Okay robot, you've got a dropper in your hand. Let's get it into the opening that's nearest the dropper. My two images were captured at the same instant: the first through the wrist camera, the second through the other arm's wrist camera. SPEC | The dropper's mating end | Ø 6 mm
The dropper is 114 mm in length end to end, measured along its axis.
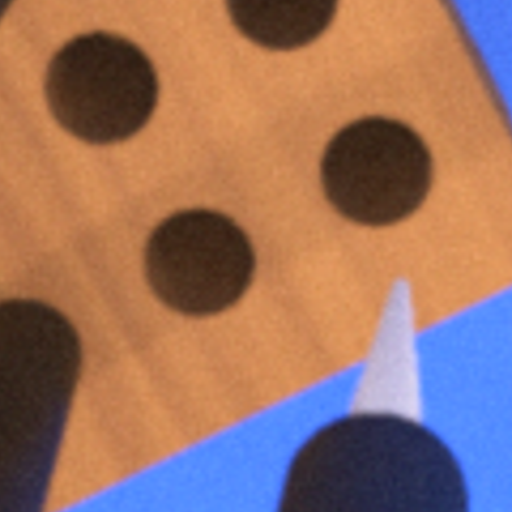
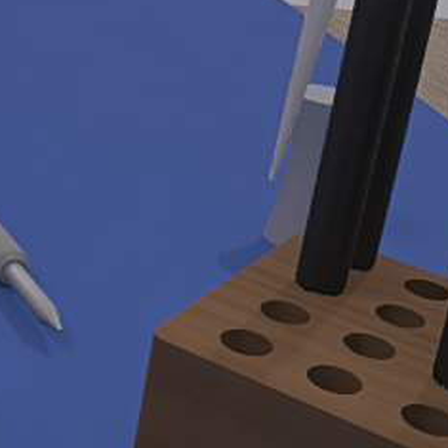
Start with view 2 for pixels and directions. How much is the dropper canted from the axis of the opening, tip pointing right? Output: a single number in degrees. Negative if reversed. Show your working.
Tip at (271, 179)
30 mm back along its center line: (317, 18)
If it were straight, that would be at (304, 16)
The difference has a component of 12.7 px right
At about 5.97 px/mm, that's 12.7 / 5.97 = 2.1 mm
Its rear end leans asin(2.1 / 30) = 4° that way, so its tip points left
Final answer: -4

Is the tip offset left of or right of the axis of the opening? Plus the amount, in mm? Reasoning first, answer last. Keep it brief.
Tip at (271, 179), opening at (246, 342)
Gap along the axis ≈ 32.6 mm
Pushed straight in, it lands at (239, 340)
Its miss has a component of 7.6 px left
Scale that way ≈ 5.44 px/mm
Offset = 7.6 / 5.44 = 1.4 mm
Final answer: left, 1.4 mm

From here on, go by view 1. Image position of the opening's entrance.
(376, 171)

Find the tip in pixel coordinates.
(400, 287)

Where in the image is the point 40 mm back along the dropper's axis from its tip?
(380, 451)

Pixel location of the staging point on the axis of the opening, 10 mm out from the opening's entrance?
(380, 199)

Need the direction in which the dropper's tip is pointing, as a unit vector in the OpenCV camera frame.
[0.07, -0.28, 0.96]

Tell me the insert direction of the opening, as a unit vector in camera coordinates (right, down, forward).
[0.00, -0.31, 0.95]

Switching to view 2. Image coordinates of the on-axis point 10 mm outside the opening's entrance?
(256, 294)

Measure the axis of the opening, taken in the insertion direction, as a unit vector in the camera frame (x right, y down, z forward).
[-0.12, 0.94, 0.33]

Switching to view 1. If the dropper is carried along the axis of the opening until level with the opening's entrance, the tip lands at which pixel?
(386, 184)

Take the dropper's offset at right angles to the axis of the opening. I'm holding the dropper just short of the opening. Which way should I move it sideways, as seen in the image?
Left.
